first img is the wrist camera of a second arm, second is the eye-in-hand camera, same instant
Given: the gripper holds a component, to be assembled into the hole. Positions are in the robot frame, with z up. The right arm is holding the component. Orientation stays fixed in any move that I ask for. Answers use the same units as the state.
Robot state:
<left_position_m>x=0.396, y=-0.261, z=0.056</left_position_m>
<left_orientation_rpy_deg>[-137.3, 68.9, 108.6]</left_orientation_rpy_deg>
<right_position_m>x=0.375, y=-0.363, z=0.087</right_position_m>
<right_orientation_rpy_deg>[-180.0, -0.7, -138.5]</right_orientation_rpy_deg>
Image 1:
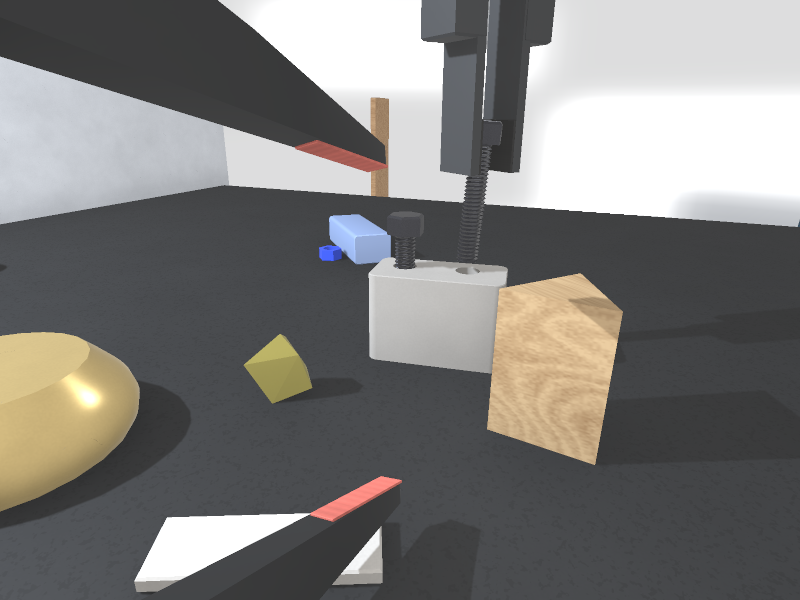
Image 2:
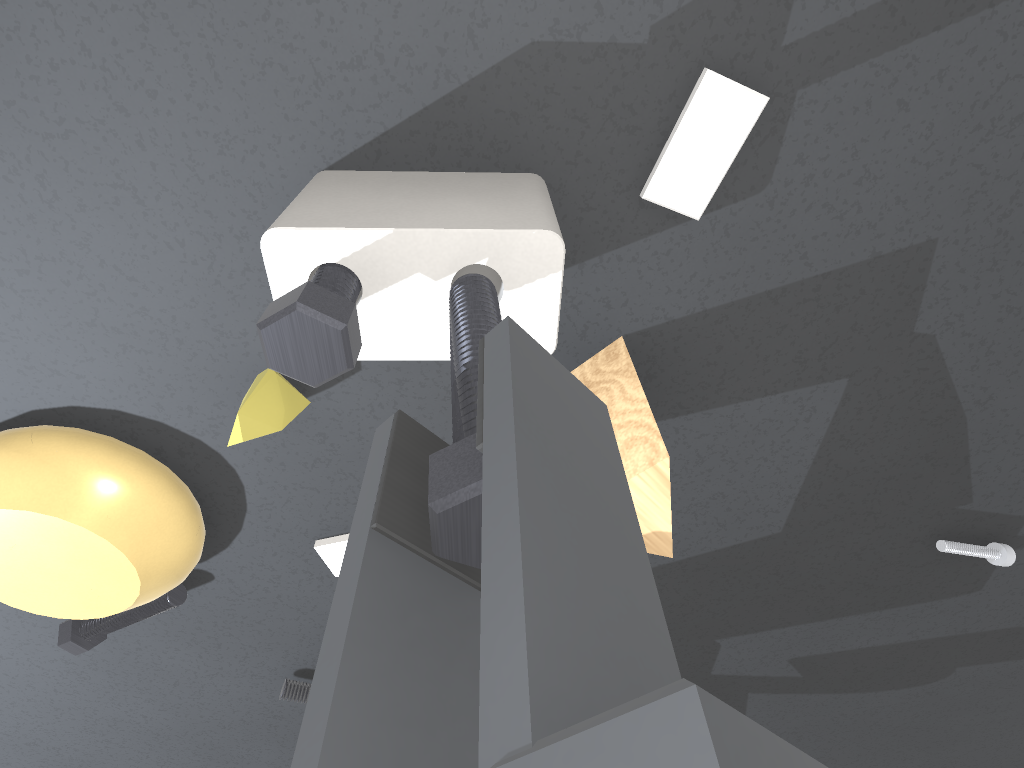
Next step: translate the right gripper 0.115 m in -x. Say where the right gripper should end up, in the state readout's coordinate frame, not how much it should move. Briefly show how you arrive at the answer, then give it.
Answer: Now at x=0.375, y=-0.363, z=0.087
Move by x=-0.115, y=0.000, z=0.000
x: 0.375 - 0.115 = 0.260
y: -0.363 + 0.000 = -0.363
z: 0.087 + 0.000 = 0.087
Answer: x=0.260, y=-0.363, z=0.087

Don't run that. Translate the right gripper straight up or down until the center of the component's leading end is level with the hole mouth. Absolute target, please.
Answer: x=0.375, y=-0.363, z=0.082
